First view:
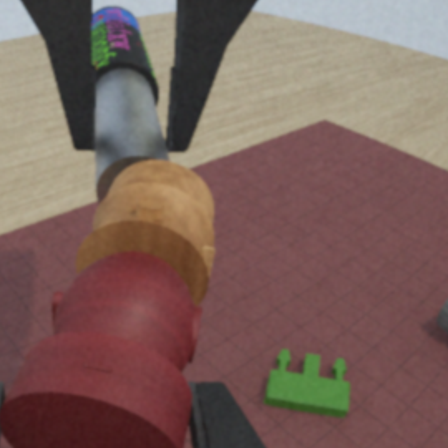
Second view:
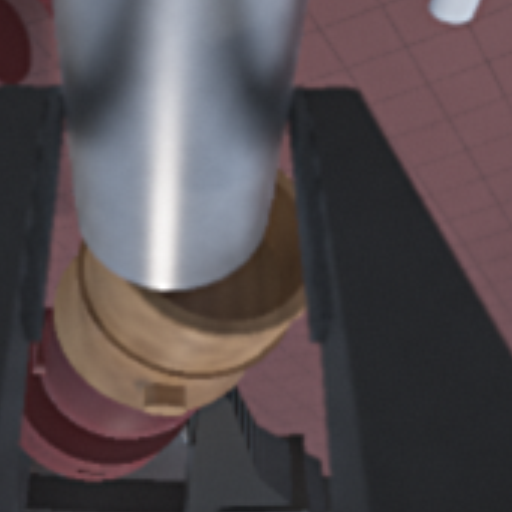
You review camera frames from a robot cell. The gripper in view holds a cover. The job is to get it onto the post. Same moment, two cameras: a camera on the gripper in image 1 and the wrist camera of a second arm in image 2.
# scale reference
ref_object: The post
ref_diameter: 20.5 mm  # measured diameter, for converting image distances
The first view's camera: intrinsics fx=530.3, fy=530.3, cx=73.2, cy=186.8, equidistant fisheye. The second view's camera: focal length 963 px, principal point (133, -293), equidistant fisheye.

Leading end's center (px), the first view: (160, 206)
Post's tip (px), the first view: (136, 190)
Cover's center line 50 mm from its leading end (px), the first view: (113, 366)
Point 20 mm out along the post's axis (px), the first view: (142, 240)
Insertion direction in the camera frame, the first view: [0.02, -0.55, 0.83]
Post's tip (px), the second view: (172, 205)
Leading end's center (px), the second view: (220, 234)
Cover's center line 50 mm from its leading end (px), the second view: (114, 371)
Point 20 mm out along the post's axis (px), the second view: (169, 280)
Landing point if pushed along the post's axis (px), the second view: (224, 205)
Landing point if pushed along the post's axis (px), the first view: (157, 190)

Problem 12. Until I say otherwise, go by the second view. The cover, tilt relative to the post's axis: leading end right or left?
Right

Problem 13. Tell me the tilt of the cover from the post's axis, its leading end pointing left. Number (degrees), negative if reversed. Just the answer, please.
-15

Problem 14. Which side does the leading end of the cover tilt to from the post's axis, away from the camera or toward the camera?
Away

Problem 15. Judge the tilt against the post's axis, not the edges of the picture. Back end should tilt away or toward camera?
away

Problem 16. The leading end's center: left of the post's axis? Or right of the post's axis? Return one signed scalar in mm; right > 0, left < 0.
5.5

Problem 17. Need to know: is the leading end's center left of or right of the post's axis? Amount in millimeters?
Right, 5.5 mm

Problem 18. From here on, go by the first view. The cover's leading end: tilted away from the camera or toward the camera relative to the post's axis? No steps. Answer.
Away

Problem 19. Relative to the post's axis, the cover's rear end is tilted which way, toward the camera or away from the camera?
Toward
